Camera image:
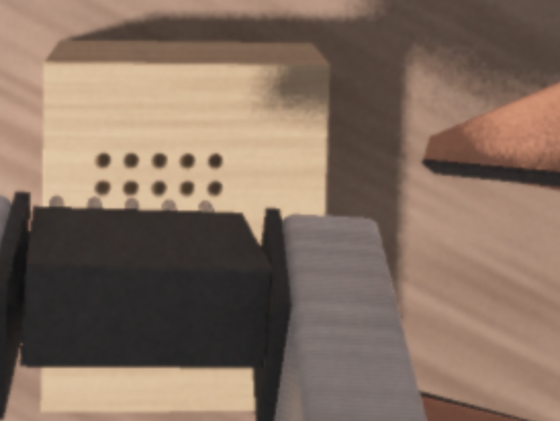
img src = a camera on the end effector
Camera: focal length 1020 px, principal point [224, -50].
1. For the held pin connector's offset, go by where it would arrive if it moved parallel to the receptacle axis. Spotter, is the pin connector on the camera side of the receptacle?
Yes

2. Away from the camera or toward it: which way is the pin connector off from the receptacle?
toward

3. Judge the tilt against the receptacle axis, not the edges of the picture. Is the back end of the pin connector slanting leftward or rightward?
It slants rightward.

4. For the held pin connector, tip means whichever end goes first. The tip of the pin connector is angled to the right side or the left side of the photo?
It is angled to the left side.

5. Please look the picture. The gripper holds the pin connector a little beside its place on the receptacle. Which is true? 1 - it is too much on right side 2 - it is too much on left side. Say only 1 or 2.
2

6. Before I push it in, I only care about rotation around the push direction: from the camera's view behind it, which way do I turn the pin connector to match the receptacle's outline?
Counterclockwise

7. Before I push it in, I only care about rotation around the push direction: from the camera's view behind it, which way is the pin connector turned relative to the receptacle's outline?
Clockwise
